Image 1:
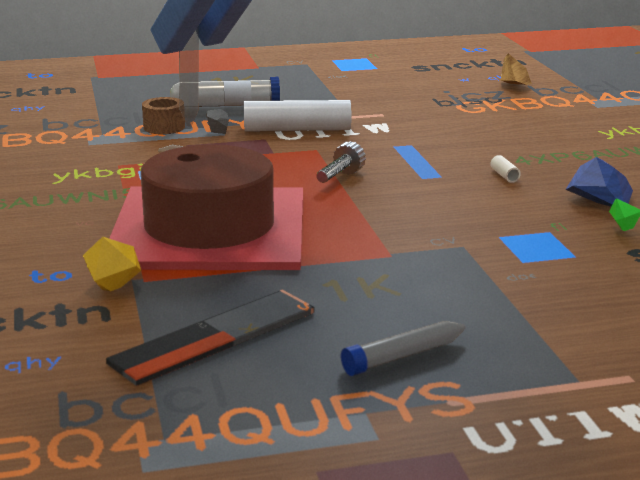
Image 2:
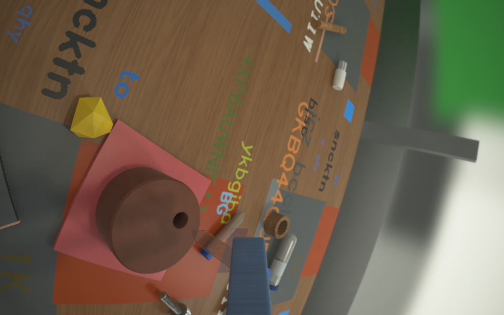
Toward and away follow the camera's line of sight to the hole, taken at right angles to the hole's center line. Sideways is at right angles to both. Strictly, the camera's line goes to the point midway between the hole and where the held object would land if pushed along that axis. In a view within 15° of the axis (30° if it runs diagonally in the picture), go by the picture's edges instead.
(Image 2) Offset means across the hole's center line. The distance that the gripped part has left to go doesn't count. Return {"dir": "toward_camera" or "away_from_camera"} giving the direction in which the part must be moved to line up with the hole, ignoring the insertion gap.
{"dir": "away_from_camera"}
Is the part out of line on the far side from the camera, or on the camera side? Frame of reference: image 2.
On the camera side, 1.8 mm.
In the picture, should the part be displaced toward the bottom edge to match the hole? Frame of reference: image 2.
No
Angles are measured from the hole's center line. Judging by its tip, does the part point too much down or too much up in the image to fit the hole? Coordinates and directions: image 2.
up
